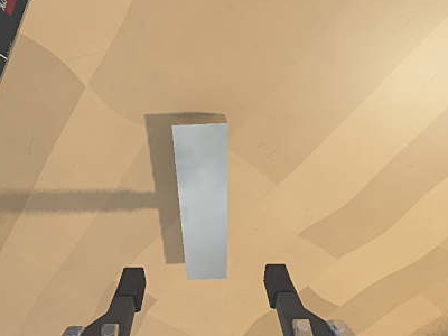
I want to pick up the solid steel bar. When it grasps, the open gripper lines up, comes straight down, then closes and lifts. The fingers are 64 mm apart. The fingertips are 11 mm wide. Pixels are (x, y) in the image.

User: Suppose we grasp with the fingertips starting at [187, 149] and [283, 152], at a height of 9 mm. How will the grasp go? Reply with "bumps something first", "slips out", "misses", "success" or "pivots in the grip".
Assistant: bumps something first
